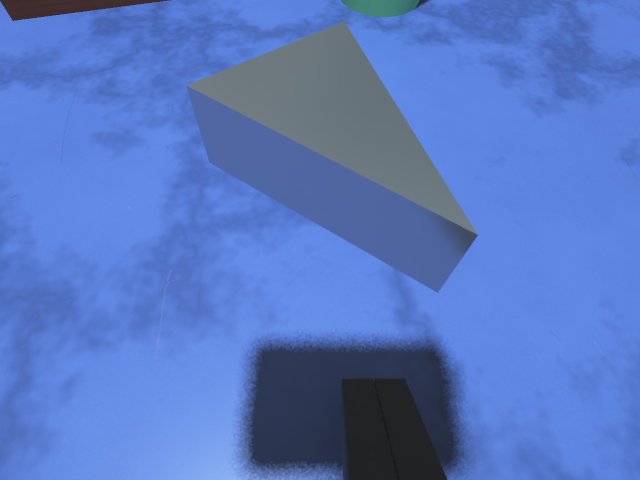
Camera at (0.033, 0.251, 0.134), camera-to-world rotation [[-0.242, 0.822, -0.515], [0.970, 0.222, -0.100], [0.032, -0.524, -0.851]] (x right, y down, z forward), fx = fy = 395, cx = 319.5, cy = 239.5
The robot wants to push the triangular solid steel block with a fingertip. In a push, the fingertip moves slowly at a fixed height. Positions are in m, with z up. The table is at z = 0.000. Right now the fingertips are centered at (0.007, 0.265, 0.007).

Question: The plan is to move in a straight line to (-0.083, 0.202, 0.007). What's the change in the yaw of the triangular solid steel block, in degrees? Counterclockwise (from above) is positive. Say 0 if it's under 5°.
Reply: -15

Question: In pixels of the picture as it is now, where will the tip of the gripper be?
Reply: (265, 148)

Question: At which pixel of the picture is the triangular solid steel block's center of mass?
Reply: (324, 141)
